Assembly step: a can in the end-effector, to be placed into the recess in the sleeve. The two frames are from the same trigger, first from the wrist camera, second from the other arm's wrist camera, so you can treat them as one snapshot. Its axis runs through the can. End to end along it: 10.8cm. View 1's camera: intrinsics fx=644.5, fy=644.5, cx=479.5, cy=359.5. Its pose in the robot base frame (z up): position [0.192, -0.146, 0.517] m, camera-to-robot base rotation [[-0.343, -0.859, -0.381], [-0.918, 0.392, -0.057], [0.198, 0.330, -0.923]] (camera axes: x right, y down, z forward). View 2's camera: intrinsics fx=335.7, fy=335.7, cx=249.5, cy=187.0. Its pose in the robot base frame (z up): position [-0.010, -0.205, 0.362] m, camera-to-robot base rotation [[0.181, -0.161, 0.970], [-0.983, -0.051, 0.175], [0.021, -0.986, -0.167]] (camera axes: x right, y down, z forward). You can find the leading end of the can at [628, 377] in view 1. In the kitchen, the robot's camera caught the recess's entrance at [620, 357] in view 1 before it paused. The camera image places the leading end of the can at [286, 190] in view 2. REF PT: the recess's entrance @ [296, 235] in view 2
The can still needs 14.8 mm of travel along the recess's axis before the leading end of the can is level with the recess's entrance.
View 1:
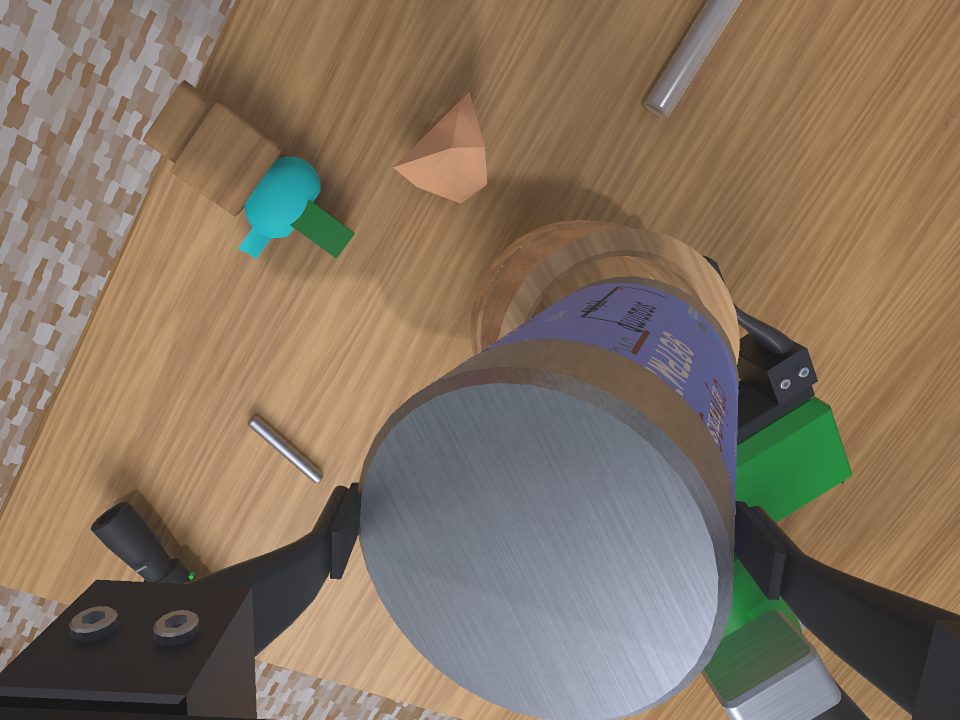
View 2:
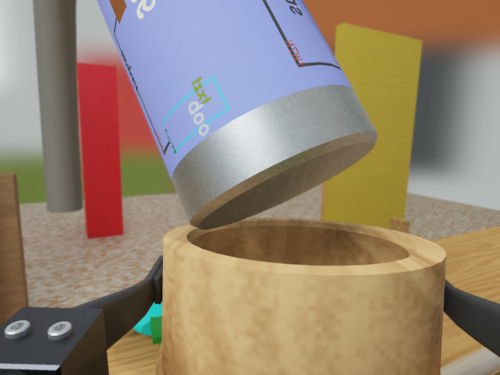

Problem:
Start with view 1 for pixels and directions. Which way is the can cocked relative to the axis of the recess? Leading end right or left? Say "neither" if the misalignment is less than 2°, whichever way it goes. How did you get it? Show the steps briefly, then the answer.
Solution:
Leading end at [628, 377]
50 mm back along its center line: [595, 434]
If it were straight, that would be at [704, 432]
The difference has a component of 98.7 px left
At about 4.01 px/mm, that's 98.7 / 4.01 = 24.6 mm
Its rear end leans asin(24.6 / 50) = 29° that way, so its leading end points right
=> right

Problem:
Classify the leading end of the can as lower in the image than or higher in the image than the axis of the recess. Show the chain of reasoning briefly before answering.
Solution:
Leading end at [628, 377], recess at [620, 357]
Gap along the axis ≈ 14.8 mm
Pushed straight in, it lands at [612, 366]
Its miss has a component of 9.2 px down in the image
Scale that way ≈ 2.93 px/mm
Offset = 9.2 / 2.93 = 3.1 mm
=> lower

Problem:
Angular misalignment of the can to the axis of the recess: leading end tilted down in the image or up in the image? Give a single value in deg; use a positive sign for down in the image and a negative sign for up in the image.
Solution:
-2

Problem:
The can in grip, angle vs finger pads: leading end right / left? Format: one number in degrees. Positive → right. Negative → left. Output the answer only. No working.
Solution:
+21
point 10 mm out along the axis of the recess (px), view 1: [631, 364]
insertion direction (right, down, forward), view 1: [-0.14, -0.23, 0.96]
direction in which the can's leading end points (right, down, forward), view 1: [0.37, -0.25, 0.90]
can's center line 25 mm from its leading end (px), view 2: [253, 123]
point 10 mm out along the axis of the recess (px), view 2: [297, 205]
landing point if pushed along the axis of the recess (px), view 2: [284, 236]

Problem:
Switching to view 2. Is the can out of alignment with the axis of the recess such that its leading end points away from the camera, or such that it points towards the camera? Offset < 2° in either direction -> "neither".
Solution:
towards

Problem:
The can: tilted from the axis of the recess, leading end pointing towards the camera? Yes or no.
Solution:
yes
